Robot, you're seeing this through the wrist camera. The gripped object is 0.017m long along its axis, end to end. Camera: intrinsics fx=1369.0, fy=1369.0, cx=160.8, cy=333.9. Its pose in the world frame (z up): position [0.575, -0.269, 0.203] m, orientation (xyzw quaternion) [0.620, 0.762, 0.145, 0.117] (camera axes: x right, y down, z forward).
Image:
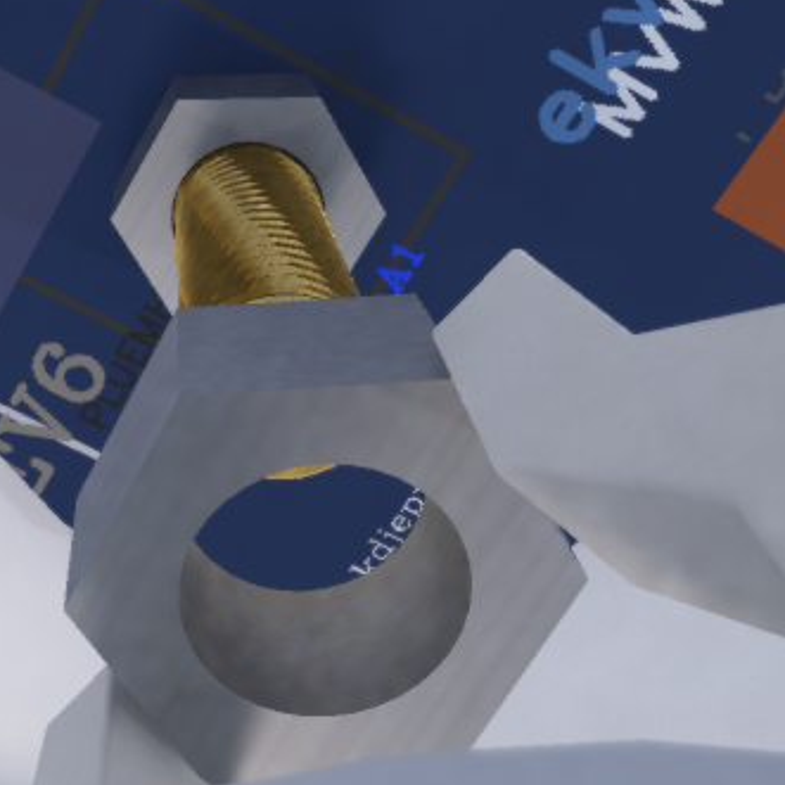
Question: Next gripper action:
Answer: It's lined up and straight, so slide it straight on.
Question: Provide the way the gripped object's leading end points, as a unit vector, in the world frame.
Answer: [0.00, 0.00, -1.00]
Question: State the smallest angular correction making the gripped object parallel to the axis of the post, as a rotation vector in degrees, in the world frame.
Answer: [0, 0, 0]
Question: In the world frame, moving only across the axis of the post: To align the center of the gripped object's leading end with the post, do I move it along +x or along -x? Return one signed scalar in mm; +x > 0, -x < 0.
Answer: 0.1
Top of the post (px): [285, 391]
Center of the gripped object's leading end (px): [301, 482]
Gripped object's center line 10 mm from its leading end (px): [314, 544]
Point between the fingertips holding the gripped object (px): [323, 553]
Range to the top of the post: 13.1 cm
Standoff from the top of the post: 18.8 mm
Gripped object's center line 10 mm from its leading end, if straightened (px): [314, 544]
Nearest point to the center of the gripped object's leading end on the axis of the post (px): [304, 484]
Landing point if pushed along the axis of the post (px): [282, 390]
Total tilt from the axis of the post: 0 degrees
